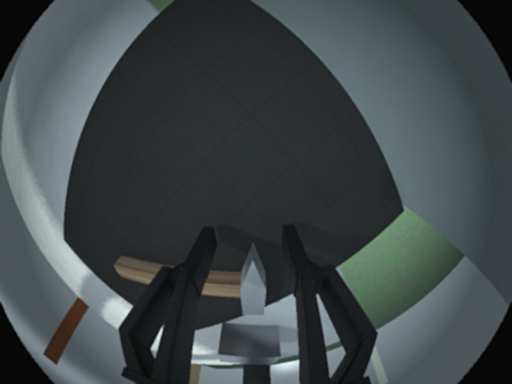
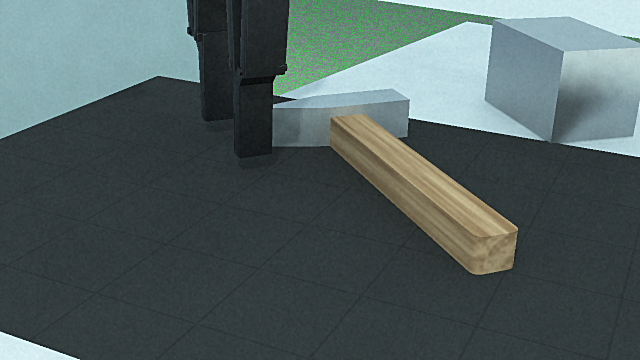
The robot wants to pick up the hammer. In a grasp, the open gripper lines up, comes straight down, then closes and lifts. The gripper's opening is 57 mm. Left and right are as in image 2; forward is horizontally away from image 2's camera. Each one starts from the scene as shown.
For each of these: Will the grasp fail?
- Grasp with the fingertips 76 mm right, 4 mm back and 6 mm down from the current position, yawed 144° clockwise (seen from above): Yes
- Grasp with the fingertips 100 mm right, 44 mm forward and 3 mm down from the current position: No
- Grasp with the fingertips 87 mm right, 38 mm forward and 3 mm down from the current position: No
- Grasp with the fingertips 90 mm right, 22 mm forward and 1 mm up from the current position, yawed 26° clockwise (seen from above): Yes
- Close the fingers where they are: Yes
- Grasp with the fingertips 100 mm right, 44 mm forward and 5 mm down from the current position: No
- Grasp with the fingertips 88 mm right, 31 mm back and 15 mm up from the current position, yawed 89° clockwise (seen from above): Yes
